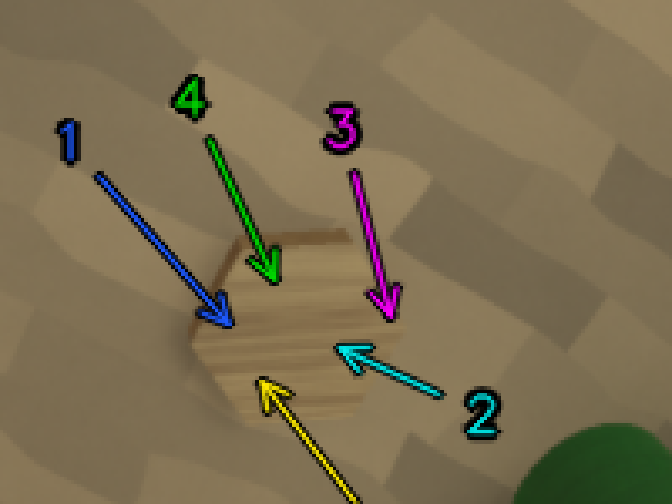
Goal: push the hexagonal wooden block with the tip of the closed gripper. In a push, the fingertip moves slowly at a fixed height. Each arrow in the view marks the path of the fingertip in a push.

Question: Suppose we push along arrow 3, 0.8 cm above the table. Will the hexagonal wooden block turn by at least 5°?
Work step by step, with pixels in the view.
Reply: The push goes from (354, 173) to (390, 315).
In the view, it goes mostly down.
The center of mass is at (296, 328).
The push's line passes right of the center of mass.
Pushing down, right of the center of mass, turns it clockwise.
Answer: Yes
